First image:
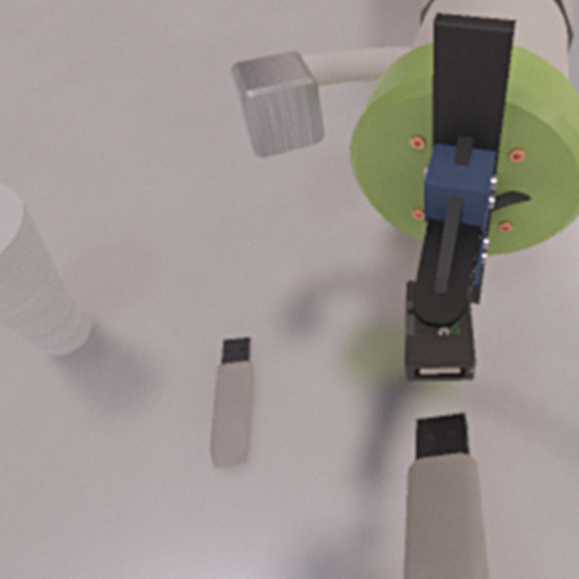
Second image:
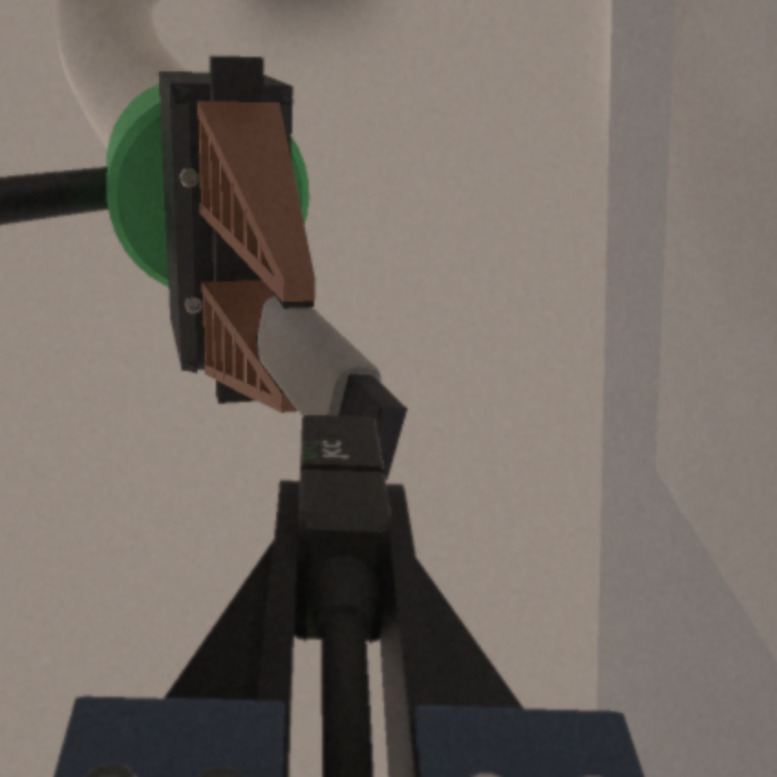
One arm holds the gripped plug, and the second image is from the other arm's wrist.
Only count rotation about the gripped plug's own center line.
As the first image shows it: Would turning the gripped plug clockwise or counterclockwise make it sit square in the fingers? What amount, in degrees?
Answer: clockwise, 11 degrees
